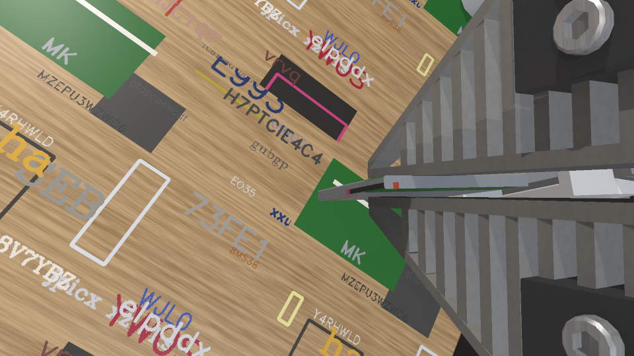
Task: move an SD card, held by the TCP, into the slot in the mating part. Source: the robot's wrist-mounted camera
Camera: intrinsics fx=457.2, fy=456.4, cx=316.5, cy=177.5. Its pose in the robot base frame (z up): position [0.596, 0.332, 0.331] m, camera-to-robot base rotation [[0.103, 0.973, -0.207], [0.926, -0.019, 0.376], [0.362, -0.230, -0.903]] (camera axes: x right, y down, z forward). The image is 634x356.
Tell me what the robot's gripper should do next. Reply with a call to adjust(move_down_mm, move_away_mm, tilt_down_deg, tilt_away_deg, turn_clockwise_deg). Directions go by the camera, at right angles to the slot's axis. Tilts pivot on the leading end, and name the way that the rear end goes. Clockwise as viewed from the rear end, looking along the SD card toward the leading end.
adjust(0.0, 0.1, 0, 0, -4)
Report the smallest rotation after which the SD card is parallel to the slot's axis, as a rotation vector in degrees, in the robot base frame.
[0, 0, 0]
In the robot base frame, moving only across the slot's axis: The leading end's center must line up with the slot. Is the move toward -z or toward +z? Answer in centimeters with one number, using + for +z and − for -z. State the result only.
0.0
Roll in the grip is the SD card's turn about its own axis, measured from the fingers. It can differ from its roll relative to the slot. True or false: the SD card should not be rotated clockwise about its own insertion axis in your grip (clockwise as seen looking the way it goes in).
False
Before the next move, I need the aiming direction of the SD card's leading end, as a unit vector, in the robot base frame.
[0.00, 1.00, -0.07]
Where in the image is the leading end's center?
(480, 187)
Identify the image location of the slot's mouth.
(505, 187)
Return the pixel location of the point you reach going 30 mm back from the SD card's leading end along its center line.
(356, 189)
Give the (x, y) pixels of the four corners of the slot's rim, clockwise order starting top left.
(462, 189), (555, 167), (558, 183), (464, 202)
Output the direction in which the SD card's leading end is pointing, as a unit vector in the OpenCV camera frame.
[0.90, -0.01, 0.44]
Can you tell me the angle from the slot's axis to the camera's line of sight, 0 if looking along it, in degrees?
42 degrees
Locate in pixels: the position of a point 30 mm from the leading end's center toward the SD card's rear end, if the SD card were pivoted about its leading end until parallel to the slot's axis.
(356, 189)
